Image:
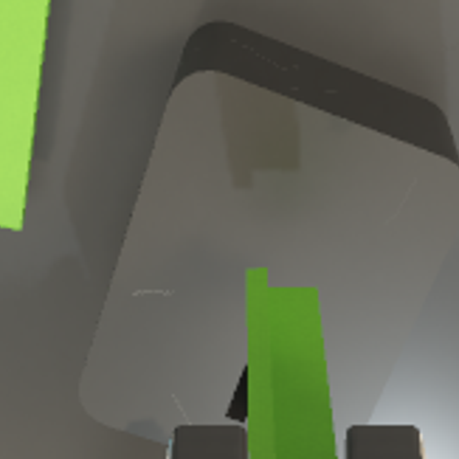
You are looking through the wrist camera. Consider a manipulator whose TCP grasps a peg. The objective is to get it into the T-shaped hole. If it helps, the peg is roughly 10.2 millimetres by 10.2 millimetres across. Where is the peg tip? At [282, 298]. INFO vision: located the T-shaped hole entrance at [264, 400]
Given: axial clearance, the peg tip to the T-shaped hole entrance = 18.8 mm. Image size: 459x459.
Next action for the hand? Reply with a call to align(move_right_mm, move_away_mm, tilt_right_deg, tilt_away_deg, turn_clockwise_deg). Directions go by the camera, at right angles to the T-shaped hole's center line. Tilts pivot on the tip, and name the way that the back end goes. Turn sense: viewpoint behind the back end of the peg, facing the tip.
align(-2.1, 27.1, -2, -1, 21)

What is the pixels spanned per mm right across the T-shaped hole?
5.9

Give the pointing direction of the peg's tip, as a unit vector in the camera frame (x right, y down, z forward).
[-0.04, -0.58, 0.82]

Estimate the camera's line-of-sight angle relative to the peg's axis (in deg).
25°

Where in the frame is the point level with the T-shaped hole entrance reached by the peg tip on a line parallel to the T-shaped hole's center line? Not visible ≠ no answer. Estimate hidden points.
[283, 249]

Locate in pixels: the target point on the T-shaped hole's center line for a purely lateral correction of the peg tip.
[262, 457]

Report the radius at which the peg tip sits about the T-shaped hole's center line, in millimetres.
27.2 mm
